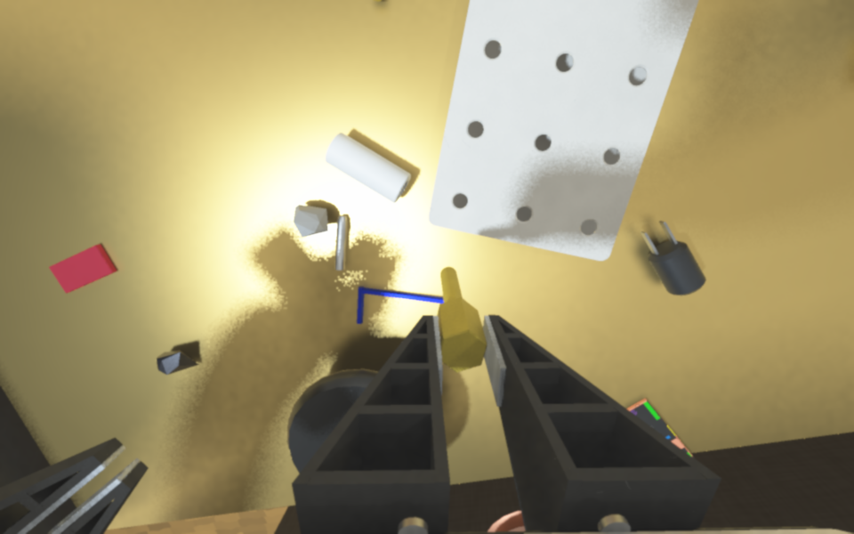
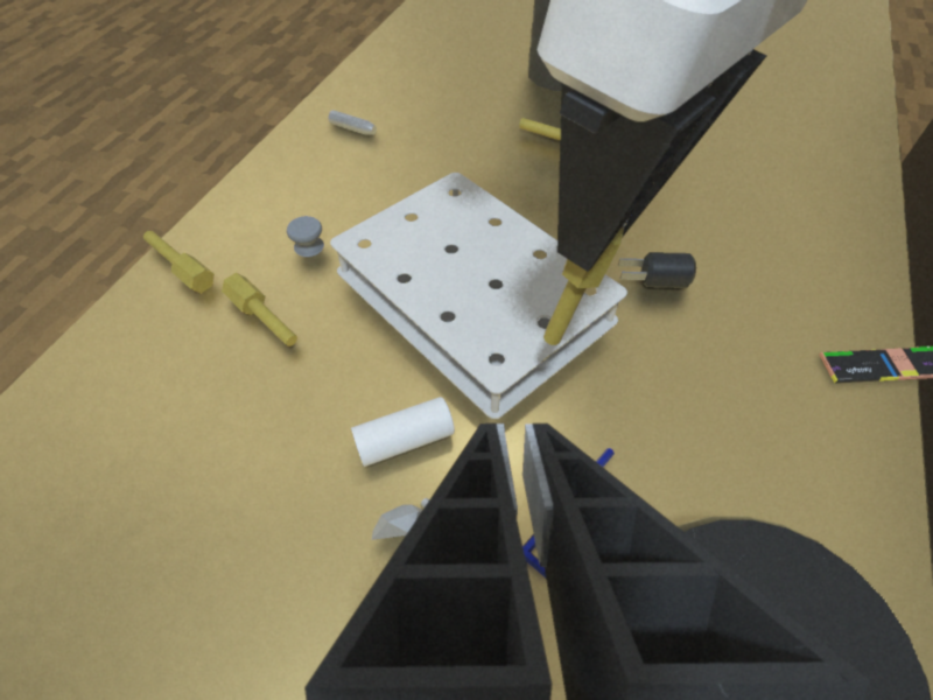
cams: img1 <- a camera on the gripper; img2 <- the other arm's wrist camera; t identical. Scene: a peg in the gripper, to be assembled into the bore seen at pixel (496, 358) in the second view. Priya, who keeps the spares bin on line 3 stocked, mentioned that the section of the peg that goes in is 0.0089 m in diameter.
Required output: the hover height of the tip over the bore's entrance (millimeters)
48
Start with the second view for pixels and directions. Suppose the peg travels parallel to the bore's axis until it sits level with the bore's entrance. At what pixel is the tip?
(541, 392)
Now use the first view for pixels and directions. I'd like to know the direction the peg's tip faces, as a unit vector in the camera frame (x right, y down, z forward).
[-0.02, -0.39, 0.92]
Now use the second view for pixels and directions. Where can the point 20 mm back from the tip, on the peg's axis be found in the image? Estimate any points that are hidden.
(564, 311)
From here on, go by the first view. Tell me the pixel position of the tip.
(448, 273)
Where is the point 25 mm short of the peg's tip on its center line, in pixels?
(452, 295)
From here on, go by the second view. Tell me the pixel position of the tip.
(551, 338)
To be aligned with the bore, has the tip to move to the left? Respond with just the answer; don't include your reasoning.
yes
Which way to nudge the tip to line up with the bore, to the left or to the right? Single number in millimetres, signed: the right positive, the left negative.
-27
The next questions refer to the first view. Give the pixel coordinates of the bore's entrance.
(460, 201)
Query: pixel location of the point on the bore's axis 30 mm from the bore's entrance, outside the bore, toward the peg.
(458, 206)
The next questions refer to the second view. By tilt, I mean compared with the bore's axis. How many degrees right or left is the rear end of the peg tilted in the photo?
10° right.
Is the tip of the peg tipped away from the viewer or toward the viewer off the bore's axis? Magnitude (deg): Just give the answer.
3° toward
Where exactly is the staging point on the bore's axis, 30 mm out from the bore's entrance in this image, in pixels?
(499, 325)
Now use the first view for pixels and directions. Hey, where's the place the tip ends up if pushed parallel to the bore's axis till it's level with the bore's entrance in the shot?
(452, 252)
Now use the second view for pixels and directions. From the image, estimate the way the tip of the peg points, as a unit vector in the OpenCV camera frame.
[-0.18, 0.62, 0.77]
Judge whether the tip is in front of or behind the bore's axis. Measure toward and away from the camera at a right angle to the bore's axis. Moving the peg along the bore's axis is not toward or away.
in front
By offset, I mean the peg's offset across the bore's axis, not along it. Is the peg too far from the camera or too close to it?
Too close to the camera, by 19 mm.
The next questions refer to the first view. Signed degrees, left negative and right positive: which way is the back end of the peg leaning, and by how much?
+8°
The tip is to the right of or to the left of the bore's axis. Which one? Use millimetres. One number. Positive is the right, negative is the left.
-4
